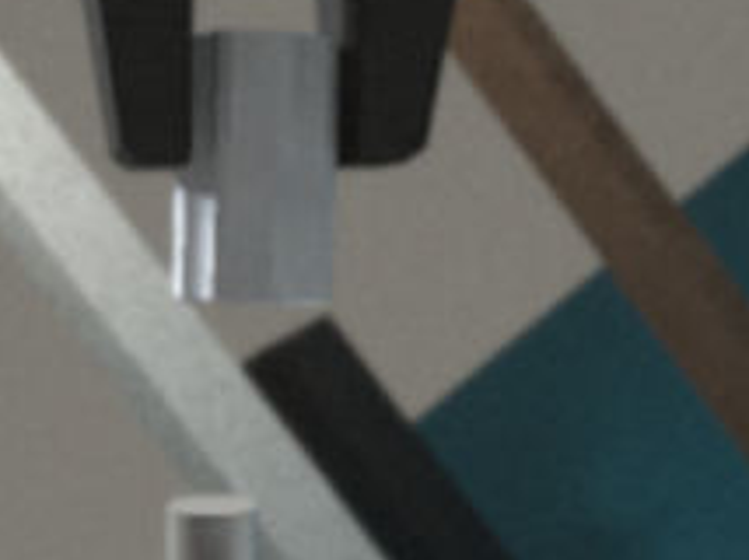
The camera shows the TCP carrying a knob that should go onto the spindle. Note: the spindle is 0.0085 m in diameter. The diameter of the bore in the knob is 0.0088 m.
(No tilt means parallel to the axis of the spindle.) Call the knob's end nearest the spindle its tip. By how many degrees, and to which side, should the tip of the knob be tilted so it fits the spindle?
2° to the right
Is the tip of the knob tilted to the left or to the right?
The tip is tilted to the left.
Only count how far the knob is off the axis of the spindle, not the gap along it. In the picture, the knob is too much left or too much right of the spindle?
Too much right
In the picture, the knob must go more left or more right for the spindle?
More left
